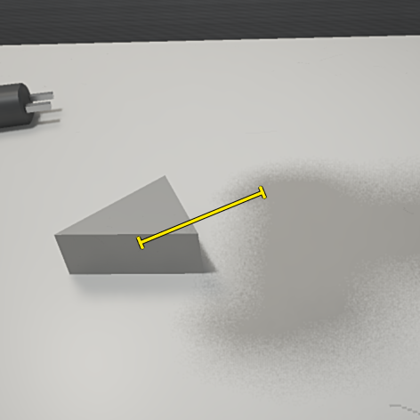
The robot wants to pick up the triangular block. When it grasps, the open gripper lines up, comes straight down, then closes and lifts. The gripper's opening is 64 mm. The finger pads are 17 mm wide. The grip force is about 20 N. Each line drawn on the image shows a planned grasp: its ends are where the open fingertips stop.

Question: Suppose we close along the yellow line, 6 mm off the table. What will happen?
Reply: A finger hits the triangular block on the way in.
